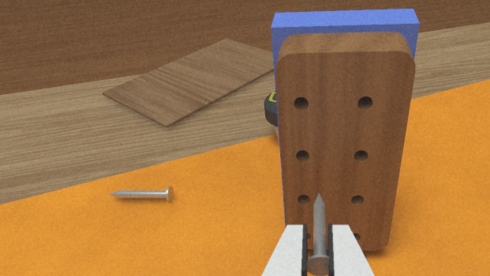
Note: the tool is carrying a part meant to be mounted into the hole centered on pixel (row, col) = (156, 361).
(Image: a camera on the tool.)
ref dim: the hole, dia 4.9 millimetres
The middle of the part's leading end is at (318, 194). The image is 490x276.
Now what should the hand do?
Move the part 15.4 mm right and 9.9 mm toward the camera. Then slide it straight in.
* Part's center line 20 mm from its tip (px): (319, 234)
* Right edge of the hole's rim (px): (368, 155)
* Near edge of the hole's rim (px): (361, 150)
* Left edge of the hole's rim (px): (354, 156)
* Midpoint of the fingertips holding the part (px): (317, 238)
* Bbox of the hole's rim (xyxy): [354, 150, 368, 161]
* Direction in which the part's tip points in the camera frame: [0.05, -0.68, 0.73]
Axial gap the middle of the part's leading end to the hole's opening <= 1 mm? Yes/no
No
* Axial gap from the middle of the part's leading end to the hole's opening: 8.7 mm
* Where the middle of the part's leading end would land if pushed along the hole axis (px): (319, 179)
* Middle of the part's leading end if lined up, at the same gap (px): (362, 170)
